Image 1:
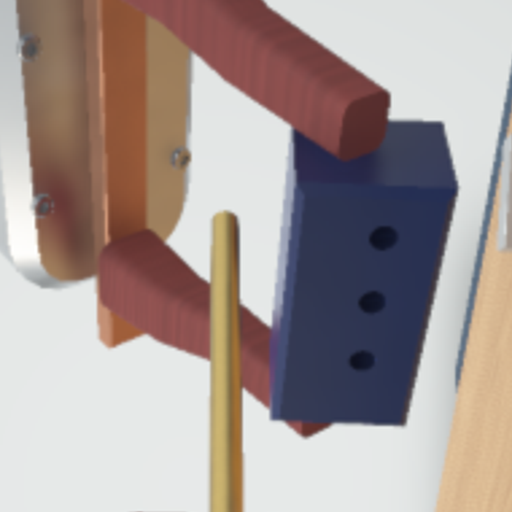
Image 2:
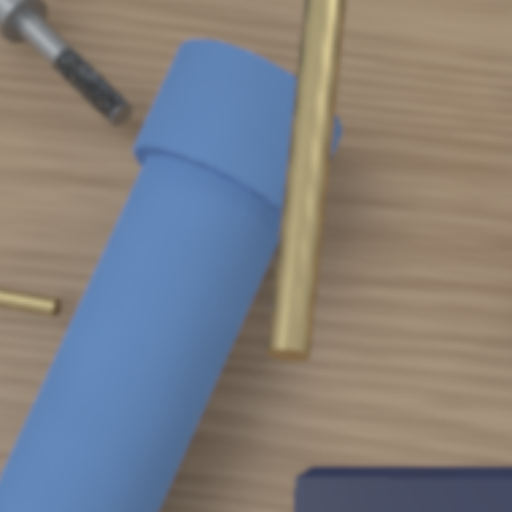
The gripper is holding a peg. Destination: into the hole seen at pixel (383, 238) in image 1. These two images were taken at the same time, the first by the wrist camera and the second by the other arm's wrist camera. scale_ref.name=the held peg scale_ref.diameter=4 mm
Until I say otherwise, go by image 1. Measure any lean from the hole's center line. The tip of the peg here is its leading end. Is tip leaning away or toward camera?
toward
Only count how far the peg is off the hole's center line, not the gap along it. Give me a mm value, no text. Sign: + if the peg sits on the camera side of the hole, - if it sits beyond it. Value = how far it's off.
10.6
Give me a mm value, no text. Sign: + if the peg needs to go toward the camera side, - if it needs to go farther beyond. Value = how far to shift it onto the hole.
-10.6
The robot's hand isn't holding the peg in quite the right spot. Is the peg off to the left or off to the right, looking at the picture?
It's off to the left.
